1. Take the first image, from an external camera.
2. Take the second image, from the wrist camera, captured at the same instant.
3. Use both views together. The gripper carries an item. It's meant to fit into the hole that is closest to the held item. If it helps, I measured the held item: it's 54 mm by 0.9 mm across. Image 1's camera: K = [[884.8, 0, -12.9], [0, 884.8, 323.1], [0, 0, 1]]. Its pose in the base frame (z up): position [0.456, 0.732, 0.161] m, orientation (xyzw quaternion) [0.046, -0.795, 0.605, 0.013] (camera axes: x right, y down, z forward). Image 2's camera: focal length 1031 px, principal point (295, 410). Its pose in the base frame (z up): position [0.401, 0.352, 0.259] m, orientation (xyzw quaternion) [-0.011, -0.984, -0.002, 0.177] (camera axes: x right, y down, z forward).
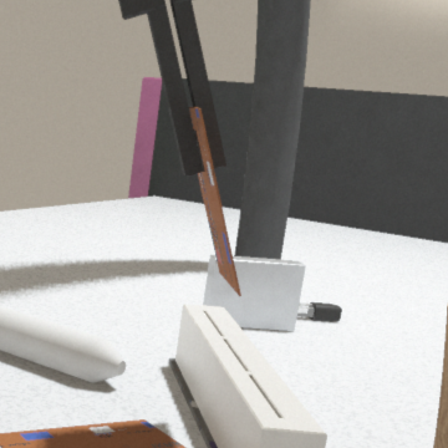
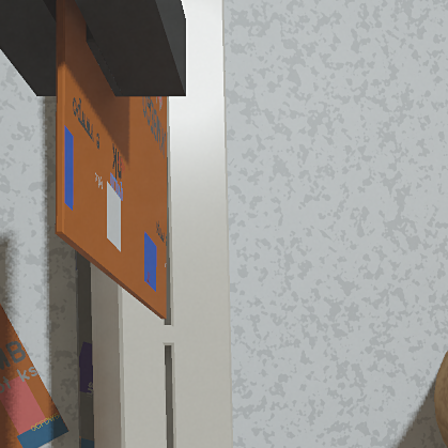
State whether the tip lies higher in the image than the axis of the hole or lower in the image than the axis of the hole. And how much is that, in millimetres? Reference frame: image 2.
lower, 2 mm
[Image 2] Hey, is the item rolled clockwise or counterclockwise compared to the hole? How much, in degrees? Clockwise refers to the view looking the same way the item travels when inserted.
clockwise, 1°
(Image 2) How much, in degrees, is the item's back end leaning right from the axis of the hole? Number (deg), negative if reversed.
-20
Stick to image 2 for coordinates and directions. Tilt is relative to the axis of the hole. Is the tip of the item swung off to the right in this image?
Yes.
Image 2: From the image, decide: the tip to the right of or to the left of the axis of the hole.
left
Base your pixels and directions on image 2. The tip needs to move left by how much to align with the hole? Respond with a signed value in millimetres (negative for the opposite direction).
-9
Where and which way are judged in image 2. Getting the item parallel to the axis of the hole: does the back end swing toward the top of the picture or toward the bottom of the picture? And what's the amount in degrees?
down, 1°
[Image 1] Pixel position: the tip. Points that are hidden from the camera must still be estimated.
(229, 284)
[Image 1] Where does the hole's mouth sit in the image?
(235, 353)
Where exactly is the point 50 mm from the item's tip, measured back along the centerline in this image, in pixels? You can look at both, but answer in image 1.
(207, 183)
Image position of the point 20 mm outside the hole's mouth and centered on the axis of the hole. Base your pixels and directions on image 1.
(241, 314)
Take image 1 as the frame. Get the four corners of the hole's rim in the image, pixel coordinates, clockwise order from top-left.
(223, 338), (226, 339), (249, 370), (246, 370)
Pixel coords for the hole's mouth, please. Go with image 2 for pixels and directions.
(165, 199)
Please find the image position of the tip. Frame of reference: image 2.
(164, 171)
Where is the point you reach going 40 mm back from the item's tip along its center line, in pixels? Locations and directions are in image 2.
(131, 104)
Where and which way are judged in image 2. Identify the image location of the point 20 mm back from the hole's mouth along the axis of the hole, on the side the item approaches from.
(188, 180)
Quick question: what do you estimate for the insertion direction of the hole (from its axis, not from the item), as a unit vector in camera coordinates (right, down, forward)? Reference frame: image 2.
[-0.35, 0.00, 0.94]
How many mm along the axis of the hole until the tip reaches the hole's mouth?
35 mm
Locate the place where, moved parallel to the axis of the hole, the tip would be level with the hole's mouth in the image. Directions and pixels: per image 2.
(126, 207)
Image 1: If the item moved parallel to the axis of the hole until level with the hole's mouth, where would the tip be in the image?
(219, 353)
